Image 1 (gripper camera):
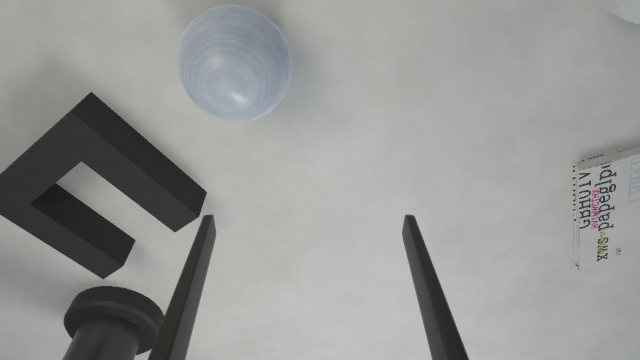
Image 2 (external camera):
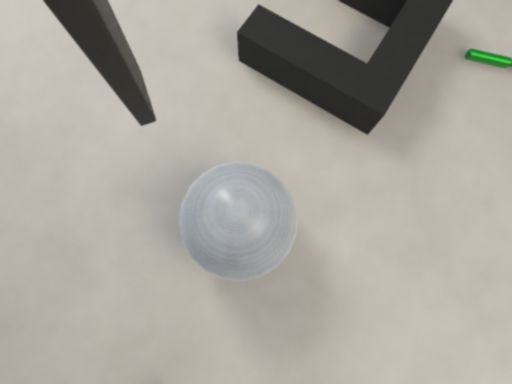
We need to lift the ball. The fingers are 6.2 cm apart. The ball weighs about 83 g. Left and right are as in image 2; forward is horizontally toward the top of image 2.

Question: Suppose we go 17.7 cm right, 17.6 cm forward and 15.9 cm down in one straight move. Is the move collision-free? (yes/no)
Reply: no
